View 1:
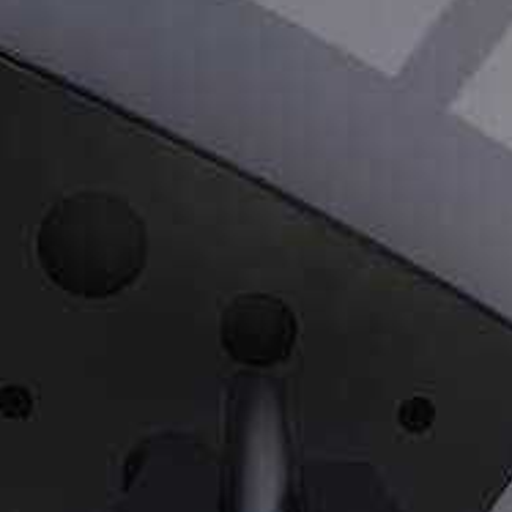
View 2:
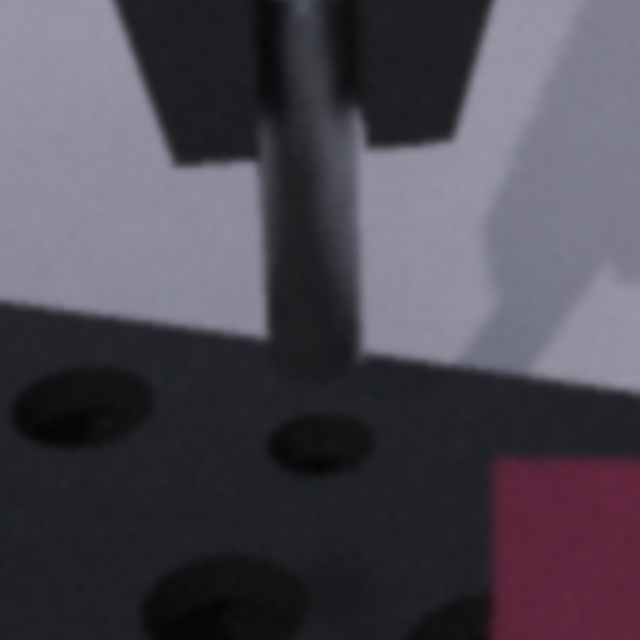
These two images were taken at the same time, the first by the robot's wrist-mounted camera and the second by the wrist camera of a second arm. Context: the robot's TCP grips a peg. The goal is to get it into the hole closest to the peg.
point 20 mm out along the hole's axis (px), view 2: [309, 264]
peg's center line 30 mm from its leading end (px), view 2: [304, 77]
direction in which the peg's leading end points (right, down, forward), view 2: [-0.02, 0.75, 0.66]
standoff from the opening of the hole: 12.8 mm
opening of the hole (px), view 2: [320, 444]
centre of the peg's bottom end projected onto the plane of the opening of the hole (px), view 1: [254, 365]
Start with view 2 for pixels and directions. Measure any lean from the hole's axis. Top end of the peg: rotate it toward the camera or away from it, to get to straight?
Away
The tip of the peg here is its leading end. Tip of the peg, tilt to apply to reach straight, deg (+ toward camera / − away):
6°
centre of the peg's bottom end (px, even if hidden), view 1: [255, 395]
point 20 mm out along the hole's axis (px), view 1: [260, 374]
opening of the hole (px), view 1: [258, 330]
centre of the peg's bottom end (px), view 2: [316, 361]
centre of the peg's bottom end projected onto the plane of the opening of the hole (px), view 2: [324, 475]
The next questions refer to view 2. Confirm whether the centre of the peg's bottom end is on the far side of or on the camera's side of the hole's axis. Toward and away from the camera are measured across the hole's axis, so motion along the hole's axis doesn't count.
camera's side
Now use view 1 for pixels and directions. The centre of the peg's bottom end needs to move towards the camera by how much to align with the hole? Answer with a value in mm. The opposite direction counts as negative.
5.0
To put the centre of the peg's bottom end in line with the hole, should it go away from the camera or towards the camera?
towards
